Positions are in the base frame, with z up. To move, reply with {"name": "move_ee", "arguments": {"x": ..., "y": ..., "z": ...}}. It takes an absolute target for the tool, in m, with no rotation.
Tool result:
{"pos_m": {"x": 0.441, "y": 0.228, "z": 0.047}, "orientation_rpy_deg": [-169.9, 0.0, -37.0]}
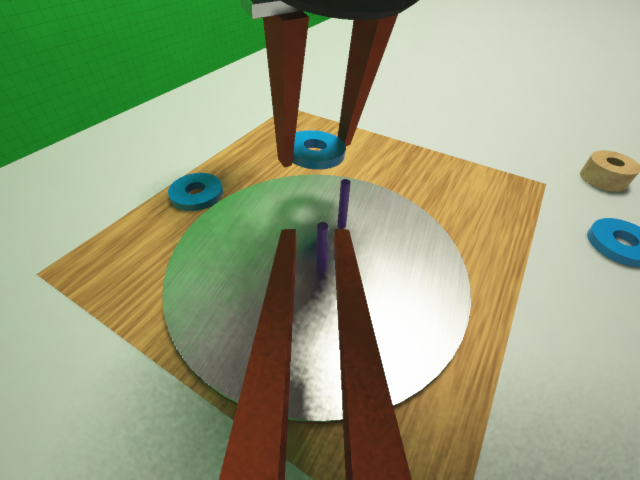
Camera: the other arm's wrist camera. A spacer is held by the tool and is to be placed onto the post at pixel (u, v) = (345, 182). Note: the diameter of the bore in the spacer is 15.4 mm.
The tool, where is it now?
{"x": 0.441, "y": 0.228, "z": 0.047}

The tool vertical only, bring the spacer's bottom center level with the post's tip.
{"name": "move_ee", "arguments": {"x": 0.441, "y": 0.228, "z": 0.042}}
